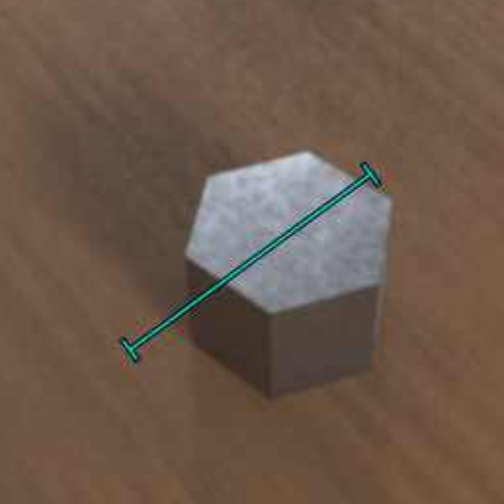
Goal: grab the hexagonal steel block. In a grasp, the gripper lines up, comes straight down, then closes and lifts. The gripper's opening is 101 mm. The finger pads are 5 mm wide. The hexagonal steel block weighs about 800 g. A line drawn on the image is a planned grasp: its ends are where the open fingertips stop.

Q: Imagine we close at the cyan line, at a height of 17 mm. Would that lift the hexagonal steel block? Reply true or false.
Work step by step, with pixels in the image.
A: Open fingertips: (129, 349) and (370, 174)
Way in: clear.
The fingers overlap it by 23 mm from their tips.
Width at the pads: 54 mm
Once gripped, the pads press on it head-on.
Weight: about 800 g
Center of mass: (289, 273), 14 mm horizontally from the middle of where it's gripped
The pads can hold that.
Answer: true
